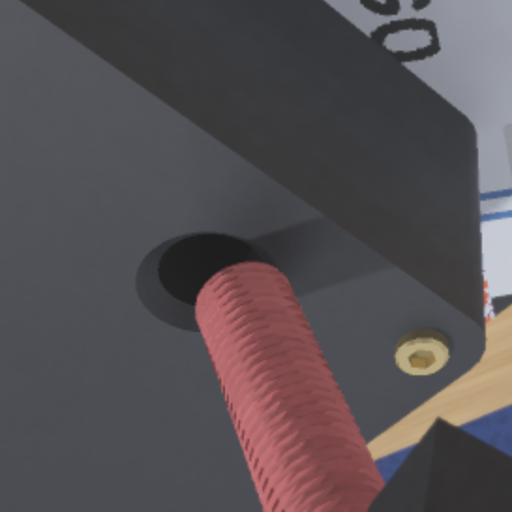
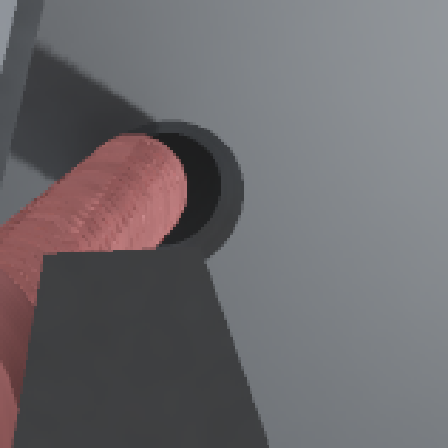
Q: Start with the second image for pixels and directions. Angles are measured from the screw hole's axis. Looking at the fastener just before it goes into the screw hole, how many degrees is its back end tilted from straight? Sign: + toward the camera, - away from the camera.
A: +12°

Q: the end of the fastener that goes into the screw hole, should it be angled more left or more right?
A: left

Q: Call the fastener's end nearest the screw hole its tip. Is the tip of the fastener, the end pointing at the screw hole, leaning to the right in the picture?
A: Yes

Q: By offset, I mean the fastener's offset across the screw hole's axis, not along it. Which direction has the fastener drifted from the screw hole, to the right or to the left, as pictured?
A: It has drifted to the left.

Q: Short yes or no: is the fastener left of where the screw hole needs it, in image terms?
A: Yes

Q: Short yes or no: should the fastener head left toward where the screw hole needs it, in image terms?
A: No

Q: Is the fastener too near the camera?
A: Yes
